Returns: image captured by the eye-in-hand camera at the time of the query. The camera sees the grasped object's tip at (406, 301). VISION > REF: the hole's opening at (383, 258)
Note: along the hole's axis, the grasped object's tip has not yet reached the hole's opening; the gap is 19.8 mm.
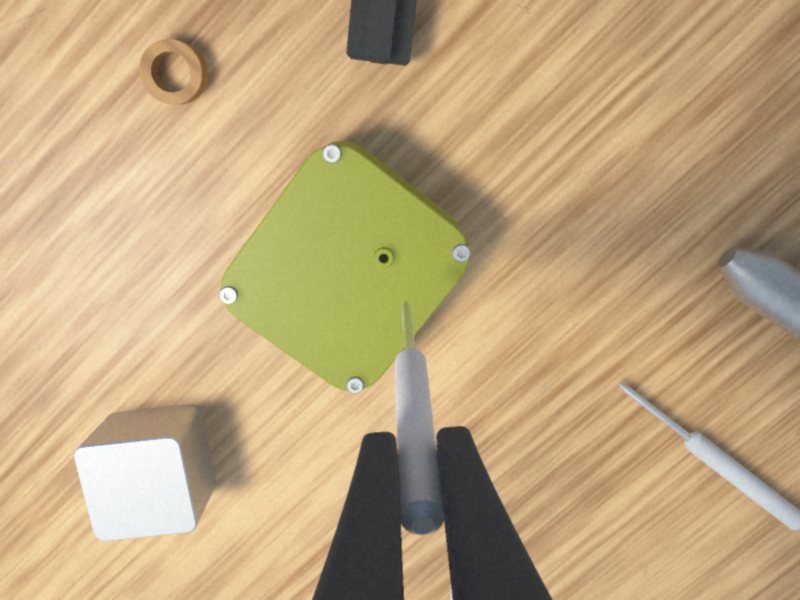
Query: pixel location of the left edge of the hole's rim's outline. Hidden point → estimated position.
(378, 258)

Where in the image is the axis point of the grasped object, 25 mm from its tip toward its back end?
(408, 338)

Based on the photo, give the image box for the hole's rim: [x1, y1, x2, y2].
[378, 253, 388, 263]

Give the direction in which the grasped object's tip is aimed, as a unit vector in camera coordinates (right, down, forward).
[-0.02, -0.40, 0.92]

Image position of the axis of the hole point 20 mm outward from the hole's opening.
(382, 272)

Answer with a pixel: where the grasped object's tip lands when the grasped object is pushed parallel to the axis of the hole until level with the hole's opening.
(405, 285)

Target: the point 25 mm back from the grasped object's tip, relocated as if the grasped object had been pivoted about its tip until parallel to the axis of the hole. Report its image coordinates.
(407, 325)

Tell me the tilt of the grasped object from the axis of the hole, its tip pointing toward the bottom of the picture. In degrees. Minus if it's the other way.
-9

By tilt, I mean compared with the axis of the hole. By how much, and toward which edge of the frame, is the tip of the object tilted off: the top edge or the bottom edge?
9° toward the top edge

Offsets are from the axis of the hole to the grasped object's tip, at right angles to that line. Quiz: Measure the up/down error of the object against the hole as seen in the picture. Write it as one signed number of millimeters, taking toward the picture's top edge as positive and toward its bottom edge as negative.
-9.0 mm

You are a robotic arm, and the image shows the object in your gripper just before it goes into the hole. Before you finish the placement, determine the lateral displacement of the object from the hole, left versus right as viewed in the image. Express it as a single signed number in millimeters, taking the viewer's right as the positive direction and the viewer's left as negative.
+7.0 mm

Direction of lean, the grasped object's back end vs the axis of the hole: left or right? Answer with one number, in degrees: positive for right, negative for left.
1
